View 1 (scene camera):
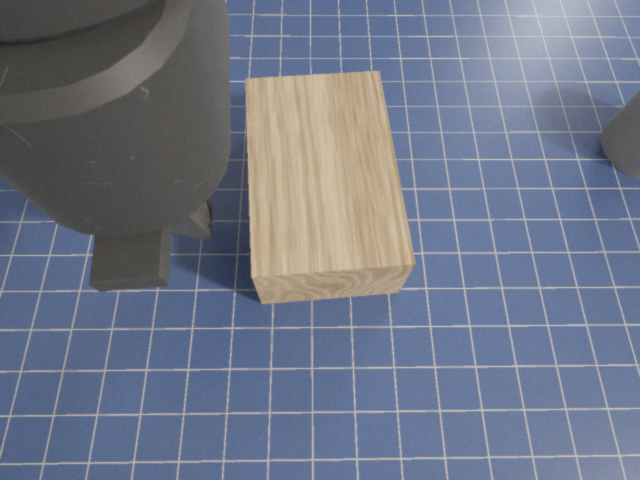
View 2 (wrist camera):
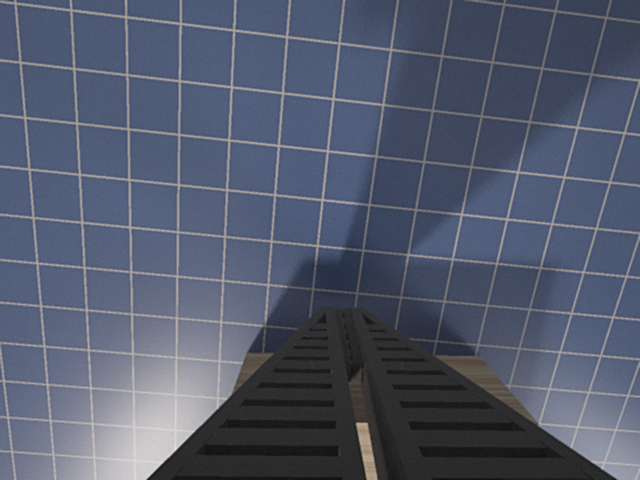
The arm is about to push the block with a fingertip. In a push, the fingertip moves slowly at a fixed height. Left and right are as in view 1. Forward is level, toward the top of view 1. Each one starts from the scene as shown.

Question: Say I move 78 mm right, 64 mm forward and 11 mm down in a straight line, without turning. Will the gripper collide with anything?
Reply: Yes

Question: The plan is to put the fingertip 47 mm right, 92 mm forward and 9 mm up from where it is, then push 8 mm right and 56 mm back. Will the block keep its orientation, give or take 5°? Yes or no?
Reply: No

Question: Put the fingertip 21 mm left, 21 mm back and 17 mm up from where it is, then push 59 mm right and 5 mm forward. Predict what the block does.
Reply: It slides, and turns counterclockwise by about 15° (seen from above).

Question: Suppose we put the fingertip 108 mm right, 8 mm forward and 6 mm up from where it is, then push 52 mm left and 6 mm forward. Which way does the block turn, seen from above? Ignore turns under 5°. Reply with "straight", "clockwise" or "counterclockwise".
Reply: straight
